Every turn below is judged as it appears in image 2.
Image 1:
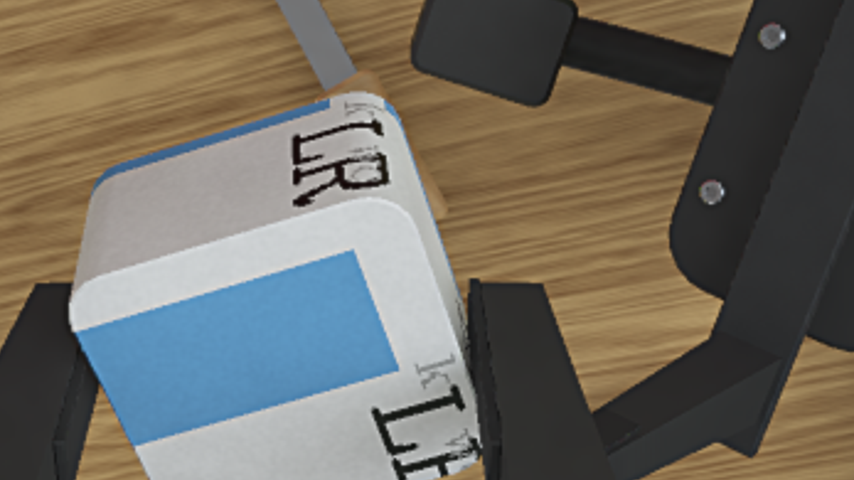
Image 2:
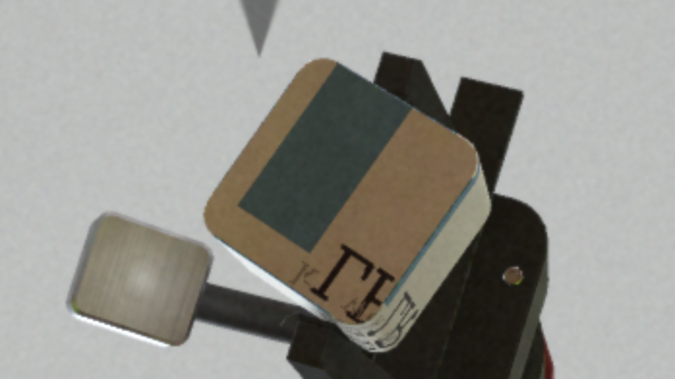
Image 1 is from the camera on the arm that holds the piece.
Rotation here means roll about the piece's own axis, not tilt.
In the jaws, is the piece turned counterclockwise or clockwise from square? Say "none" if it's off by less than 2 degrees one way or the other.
clockwise

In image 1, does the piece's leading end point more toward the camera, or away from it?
away

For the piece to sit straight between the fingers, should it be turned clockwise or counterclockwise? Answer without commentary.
counterclockwise
